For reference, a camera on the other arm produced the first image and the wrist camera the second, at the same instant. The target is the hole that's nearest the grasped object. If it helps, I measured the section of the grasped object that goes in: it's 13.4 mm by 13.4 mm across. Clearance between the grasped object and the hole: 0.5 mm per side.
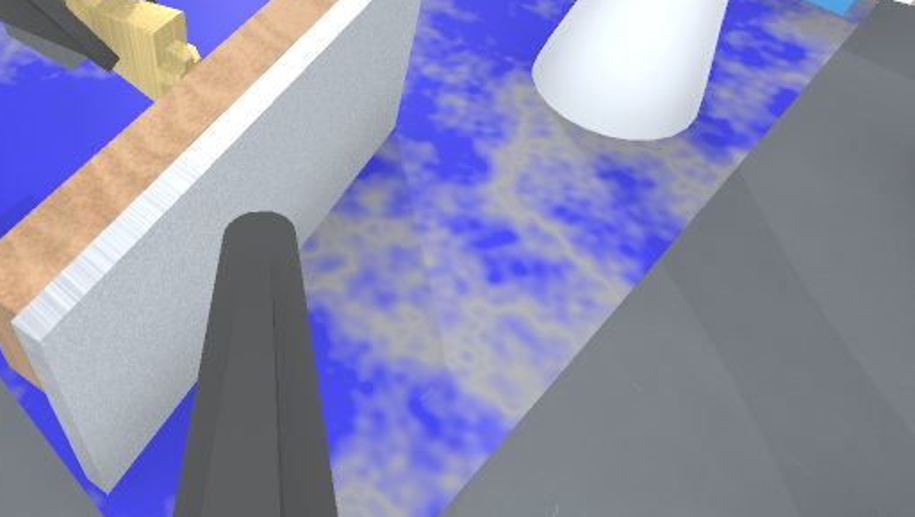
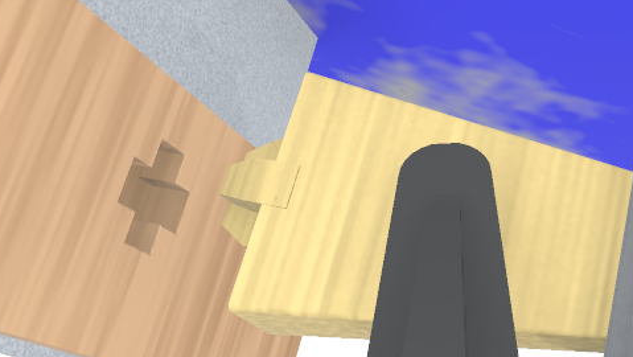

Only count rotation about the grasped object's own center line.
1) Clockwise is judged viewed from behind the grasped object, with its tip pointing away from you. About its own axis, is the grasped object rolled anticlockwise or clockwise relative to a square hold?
Anticlockwise
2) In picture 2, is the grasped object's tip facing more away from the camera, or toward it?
Away
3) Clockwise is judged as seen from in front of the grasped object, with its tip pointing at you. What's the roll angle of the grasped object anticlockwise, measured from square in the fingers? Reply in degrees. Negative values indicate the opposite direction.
-24
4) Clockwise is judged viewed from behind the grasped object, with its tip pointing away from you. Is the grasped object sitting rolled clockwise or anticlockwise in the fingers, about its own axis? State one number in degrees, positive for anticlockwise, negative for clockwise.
24
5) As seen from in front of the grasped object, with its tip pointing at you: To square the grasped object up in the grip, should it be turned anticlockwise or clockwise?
Anticlockwise
